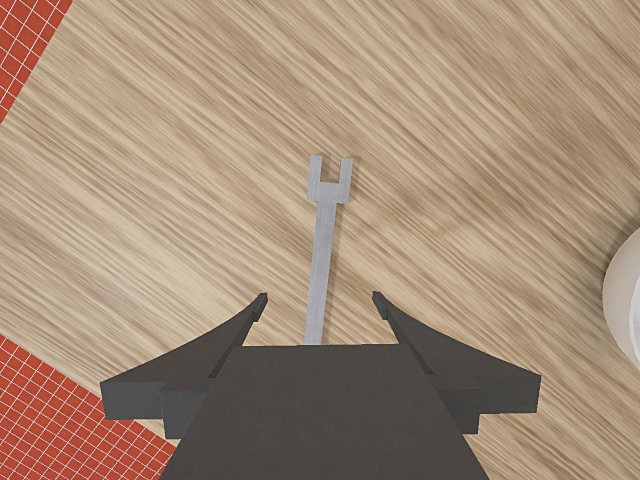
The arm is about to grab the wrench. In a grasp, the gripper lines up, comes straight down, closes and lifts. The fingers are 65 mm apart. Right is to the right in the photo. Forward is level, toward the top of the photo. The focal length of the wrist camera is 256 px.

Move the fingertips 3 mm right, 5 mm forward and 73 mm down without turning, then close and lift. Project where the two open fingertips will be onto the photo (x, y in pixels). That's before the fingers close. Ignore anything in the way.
(287, 260) and (359, 259)

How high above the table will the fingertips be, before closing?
3 mm

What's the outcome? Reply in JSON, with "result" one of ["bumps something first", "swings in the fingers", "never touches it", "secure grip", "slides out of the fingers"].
{"result": "secure grip"}

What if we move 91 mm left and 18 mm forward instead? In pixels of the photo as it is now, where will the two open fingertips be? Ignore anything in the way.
(116, 269) and (223, 267)

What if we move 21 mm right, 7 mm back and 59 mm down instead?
(306, 278) and (382, 277)
